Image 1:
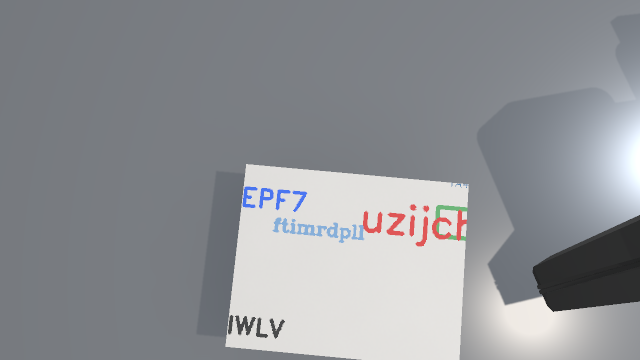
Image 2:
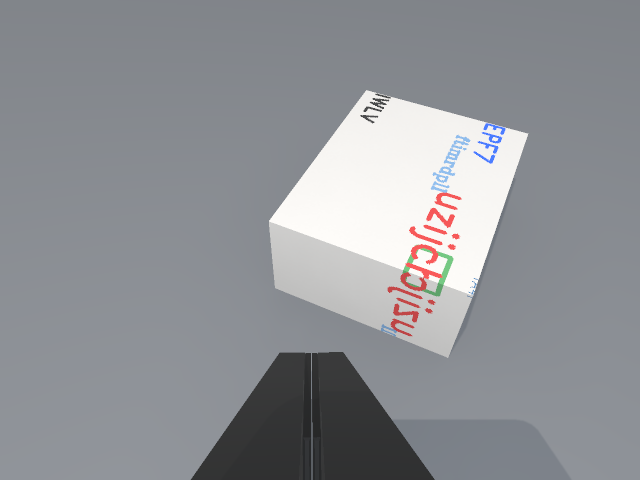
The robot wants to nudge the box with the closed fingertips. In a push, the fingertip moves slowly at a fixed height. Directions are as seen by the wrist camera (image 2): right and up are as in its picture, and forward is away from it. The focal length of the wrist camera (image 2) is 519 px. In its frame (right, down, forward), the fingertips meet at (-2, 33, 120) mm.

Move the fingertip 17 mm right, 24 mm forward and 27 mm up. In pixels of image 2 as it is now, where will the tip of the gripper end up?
(375, 261)

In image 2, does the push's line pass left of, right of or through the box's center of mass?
Through it

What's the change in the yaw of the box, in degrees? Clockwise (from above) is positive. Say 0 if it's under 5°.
0

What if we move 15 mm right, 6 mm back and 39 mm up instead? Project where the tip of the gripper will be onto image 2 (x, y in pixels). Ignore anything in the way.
(377, 215)

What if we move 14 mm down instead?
(311, 444)

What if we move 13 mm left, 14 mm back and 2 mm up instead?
(249, 392)
